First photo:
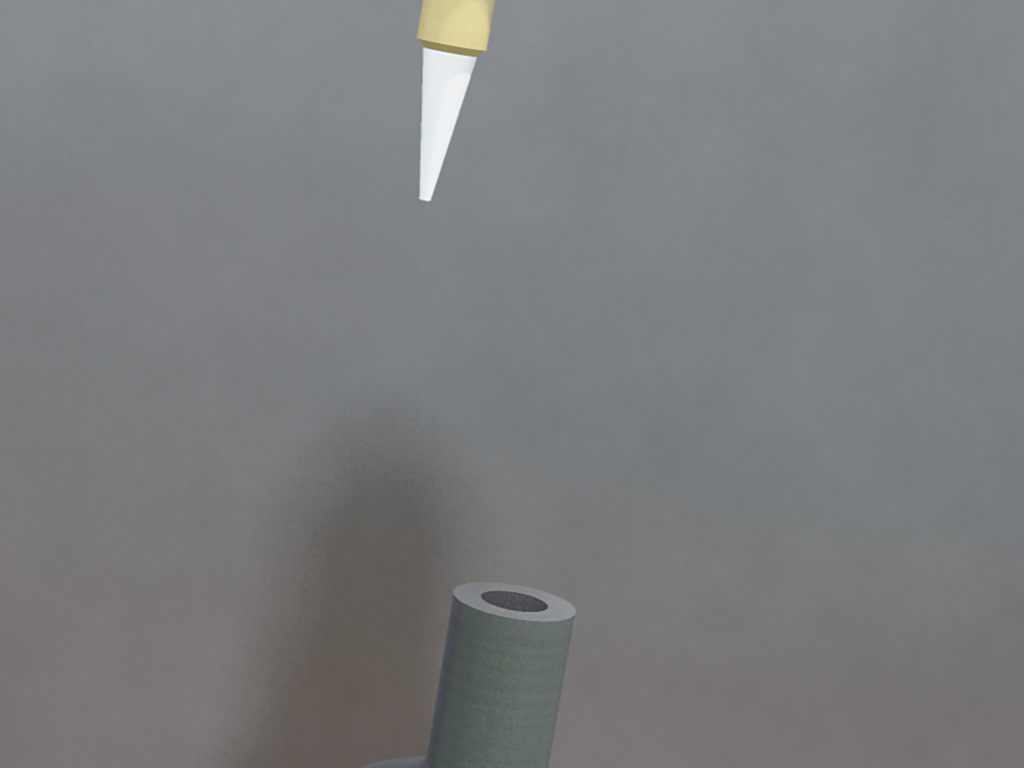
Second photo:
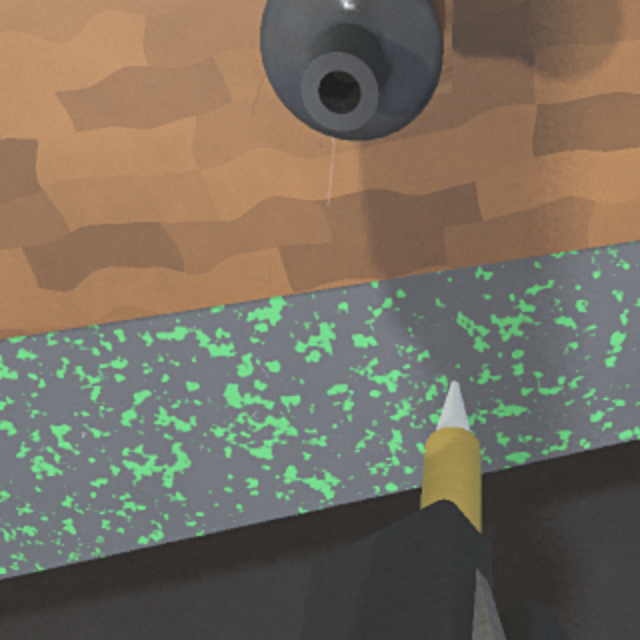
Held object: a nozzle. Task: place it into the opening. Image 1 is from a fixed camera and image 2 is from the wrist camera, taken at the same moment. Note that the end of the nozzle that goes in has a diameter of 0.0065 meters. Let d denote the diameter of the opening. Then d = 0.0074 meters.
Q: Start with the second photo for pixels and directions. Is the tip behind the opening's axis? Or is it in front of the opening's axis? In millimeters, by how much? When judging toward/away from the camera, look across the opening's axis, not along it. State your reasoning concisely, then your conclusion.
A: The second photo: tip at (454, 384), opening at (339, 92)
The first photo: tip at (424, 199), opening at (514, 601)
Let g be the gap along the axis, d the offset away from the second photo's camera, and s the offset to the right in the second photo
s ≈ 24.8 mm
In the second photo it looks 37.1 mm out along the axis: 0.31 g + 0.93 d - 0.2 s = 37.1
In the first photo it looks 46.2 mm out along the axis: 0.96 g + 0.26 d + 0.04 s = 46.2
Solving: g = 38.3 mm, d = 32.5 mm
Answer: Behind, 32.5 mm

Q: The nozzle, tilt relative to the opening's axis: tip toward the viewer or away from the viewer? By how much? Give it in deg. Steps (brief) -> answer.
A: If it were straight, the nozzle would be seen about 32° from end-on
It's seen about 31° from end-on
Its back end leans 32 - 31 = 1° toward the viewer, so its tip points away from the viewer
Answer: Away, 1°

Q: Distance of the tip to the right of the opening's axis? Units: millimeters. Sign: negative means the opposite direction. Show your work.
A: Tip at (454, 384), opening at (339, 92)
Gap along the axis ≈ 37.9 mm
Pushed straight in, it lands at (455, 280)
Its miss has a component of 135.1 px to the right
Scale that way ≈ 5.46 px/mm
Offset = 135.1 / 5.46 = 24.7 mm
Answer: 24.7

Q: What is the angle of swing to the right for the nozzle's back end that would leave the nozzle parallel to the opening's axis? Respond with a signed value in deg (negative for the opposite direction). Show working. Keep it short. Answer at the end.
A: Tip at (454, 384)
30 mm back along its center line: (451, 493)
If it were straight, that would be at (454, 497)
The difference has a component of 3.9 px to the left
At about 6.98 px/mm, that's 3.9 / 6.98 = 0.6 mm
Its back end leans asin(0.6 / 30) = 1° that way, so its tip points to the right
Answer: 1
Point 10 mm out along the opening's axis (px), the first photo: (529, 512)
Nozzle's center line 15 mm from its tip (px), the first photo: (445, 77)
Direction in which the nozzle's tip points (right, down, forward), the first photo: [-0.18, 0.96, 0.19]
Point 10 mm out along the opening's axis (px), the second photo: (334, 111)
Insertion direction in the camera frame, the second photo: [-0.02, -0.61, 0.79]
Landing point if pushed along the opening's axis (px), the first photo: (377, 498)
